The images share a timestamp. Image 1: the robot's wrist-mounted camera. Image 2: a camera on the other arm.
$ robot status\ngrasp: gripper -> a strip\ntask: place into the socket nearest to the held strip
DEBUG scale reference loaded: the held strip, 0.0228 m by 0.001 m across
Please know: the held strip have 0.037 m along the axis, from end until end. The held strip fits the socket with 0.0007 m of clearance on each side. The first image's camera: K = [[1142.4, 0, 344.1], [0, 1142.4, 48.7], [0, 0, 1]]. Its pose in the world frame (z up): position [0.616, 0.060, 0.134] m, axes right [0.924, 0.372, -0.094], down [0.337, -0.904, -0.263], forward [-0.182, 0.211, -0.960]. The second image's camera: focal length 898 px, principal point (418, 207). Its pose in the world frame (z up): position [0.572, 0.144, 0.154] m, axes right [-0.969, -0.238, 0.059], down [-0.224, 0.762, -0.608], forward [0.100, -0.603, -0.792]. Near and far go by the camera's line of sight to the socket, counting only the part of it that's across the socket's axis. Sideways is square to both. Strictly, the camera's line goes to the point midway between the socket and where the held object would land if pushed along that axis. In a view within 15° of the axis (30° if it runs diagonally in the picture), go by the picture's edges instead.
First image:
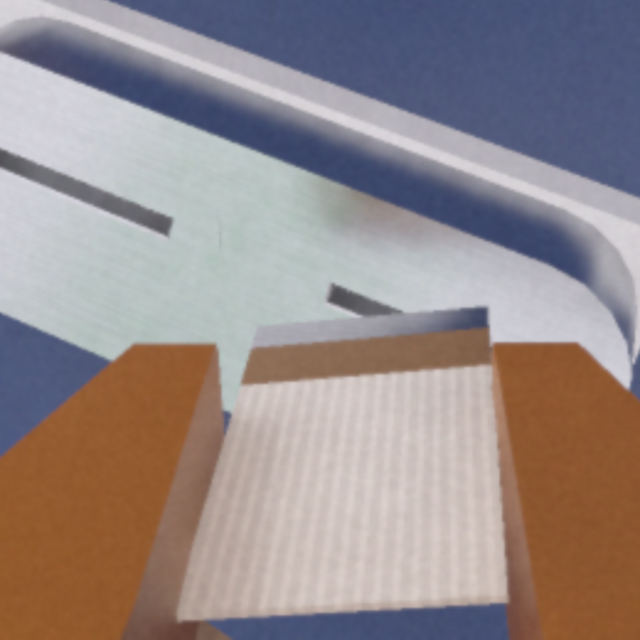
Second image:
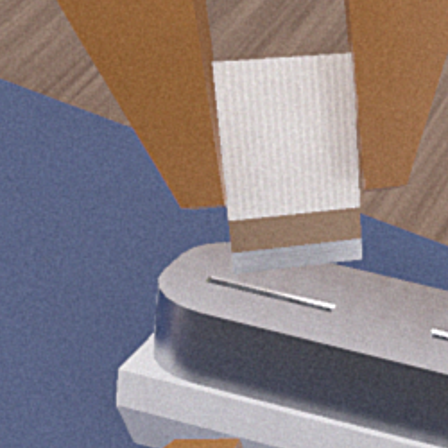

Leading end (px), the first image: (372, 320)
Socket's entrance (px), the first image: (433, 336)
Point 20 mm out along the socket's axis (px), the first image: (387, 446)
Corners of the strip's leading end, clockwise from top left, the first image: (257, 326), (487, 305), (489, 315), (259, 335)
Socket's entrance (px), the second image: (269, 293)
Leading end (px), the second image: (298, 265)
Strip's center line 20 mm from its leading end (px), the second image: (290, 158)
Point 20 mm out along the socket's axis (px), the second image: (283, 195)
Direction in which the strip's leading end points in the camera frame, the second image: [0.02, 0.94, 0.35]
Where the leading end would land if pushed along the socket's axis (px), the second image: (291, 312)
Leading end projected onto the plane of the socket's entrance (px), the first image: (395, 277)
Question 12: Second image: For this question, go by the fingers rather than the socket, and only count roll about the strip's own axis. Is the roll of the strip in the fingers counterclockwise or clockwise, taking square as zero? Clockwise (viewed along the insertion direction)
Counterclockwise
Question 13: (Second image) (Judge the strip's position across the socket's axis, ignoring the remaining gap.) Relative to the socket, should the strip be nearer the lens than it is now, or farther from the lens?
Farther
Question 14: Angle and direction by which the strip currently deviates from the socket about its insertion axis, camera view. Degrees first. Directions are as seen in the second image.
24° counterclockwise
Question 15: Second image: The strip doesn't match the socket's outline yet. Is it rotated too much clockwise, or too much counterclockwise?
It's rotated too much counterclockwise.
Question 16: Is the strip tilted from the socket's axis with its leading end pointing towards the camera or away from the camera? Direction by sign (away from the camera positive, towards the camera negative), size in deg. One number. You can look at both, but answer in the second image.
-1
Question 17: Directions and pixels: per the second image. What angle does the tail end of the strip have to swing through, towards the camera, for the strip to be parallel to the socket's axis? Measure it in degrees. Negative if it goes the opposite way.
1
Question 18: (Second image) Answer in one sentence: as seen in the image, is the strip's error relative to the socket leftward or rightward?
Its error is rightward.
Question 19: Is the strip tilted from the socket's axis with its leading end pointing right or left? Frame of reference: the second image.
Right
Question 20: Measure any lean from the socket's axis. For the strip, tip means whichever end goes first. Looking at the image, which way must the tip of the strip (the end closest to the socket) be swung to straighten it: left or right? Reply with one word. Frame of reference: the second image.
left
